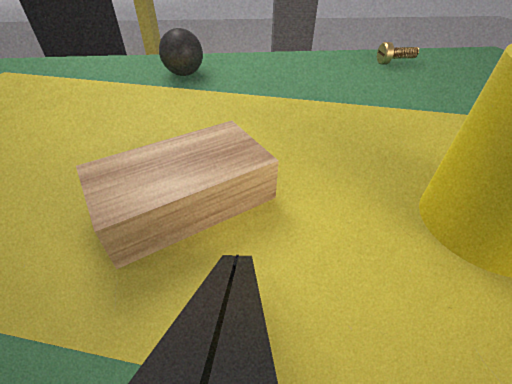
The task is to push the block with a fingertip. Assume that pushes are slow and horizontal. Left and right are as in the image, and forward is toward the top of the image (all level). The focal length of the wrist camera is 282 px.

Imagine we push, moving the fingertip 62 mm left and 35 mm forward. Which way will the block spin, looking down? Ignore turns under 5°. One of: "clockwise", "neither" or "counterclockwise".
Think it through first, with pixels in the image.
The push goes from (237, 263) to (141, 214).
In the image, it goes mostly left.
The center of mass is at (183, 183).
The push's line passes below the center of mass.
Pushing left, below the center of mass, turns it clockwise.
Answer: clockwise

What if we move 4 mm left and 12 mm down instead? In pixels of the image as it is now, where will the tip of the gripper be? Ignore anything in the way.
(230, 275)

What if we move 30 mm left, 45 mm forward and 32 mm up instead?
(187, 165)

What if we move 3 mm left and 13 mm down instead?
(233, 276)
